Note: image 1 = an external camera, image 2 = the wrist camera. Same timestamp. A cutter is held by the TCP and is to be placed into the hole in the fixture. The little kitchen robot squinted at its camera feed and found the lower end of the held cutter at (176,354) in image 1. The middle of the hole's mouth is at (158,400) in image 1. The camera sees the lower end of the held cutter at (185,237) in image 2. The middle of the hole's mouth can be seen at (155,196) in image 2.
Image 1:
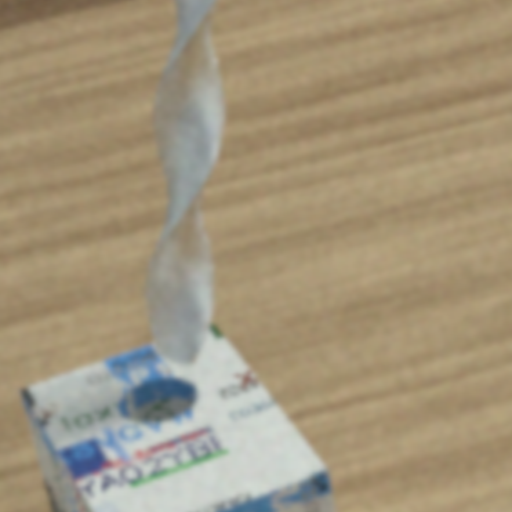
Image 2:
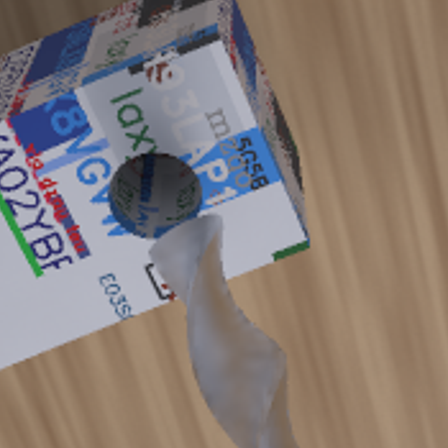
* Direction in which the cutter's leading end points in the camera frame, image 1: [-0.08, 0.95, 0.29]
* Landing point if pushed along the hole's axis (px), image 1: (182,382)
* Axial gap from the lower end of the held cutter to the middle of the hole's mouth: 5.1 mm
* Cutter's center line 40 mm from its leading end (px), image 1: (189,93)
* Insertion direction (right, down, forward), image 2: [-0.17, -0.56, 0.81]

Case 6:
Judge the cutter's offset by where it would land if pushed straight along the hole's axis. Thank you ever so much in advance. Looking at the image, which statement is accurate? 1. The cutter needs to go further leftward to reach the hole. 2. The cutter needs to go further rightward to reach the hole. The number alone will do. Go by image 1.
1

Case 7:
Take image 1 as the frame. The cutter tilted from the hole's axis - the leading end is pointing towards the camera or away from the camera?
Towards

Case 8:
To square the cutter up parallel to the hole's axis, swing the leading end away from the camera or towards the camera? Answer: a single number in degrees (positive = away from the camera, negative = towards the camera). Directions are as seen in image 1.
14
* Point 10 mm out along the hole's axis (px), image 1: (145,344)

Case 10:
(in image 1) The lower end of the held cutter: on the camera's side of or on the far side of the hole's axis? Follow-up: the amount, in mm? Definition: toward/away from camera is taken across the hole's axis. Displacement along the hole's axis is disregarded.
Far side, 3.4 mm

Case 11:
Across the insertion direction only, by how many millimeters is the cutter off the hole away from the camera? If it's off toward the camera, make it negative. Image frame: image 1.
+3.4 mm
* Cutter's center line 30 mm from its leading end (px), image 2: (254,398)
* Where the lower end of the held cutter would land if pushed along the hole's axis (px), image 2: (187,220)
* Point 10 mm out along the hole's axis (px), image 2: (151,229)

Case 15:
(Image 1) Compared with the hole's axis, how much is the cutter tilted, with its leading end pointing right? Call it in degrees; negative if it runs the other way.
-15

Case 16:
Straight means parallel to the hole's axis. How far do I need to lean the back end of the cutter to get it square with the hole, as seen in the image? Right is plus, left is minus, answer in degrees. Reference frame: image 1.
-15°

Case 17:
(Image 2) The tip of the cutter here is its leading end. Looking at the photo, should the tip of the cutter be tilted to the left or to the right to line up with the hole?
To the right.

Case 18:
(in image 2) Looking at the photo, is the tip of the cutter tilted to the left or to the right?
To the left.
